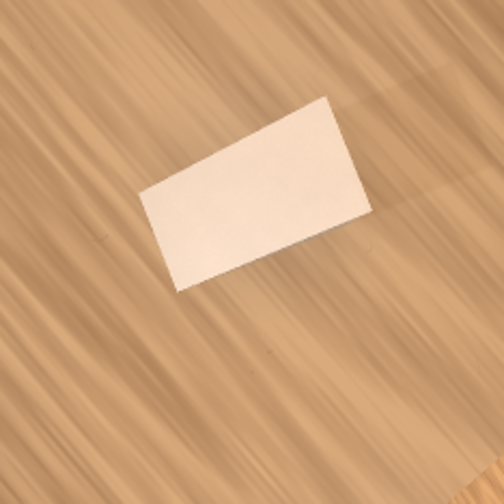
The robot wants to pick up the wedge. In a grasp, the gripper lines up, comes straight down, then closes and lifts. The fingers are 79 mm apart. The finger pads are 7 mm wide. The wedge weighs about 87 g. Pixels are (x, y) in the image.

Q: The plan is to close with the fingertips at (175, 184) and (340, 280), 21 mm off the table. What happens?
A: It slips out of the fingers as they lift.
